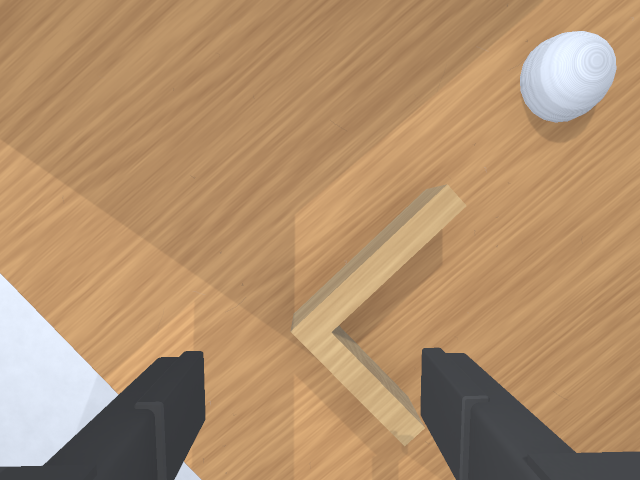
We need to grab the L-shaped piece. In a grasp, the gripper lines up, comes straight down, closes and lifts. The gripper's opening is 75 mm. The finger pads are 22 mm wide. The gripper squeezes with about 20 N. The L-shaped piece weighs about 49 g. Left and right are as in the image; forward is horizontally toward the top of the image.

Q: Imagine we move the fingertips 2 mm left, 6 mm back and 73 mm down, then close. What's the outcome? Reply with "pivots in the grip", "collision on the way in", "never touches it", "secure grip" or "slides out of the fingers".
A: secure grip

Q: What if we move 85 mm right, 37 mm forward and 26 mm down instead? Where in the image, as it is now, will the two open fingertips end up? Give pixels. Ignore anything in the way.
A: (426, 265) and (597, 264)
